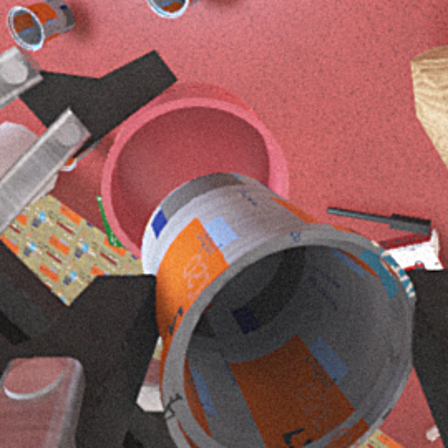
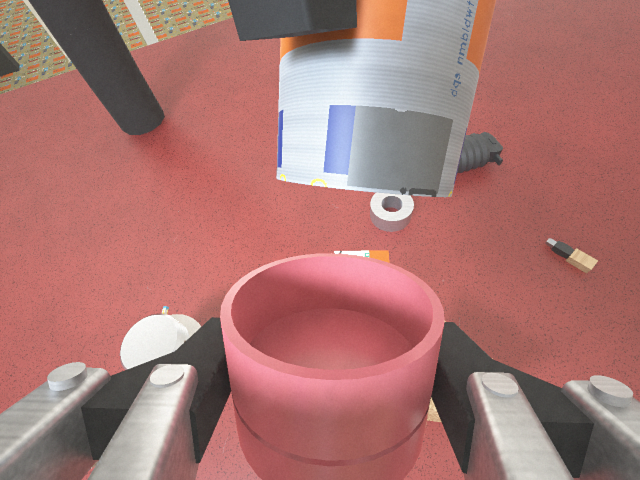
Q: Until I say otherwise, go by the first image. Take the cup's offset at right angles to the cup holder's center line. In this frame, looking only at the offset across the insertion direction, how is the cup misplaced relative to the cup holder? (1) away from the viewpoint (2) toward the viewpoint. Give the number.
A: 1
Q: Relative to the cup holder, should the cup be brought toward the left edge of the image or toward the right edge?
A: It should be brought toward the left edge.
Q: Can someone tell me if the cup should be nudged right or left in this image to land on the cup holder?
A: It should be nudged left.
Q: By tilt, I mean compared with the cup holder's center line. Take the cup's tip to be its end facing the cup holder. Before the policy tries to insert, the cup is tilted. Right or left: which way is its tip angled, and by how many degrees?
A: Left, 11 degrees
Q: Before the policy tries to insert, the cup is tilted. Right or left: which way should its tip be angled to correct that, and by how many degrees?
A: Right, 11 degrees
